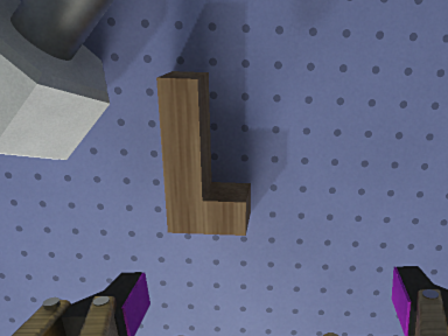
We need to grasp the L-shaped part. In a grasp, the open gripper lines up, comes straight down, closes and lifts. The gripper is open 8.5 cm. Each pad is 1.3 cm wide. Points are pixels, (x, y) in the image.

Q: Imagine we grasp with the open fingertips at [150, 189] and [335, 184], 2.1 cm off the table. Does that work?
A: Yes
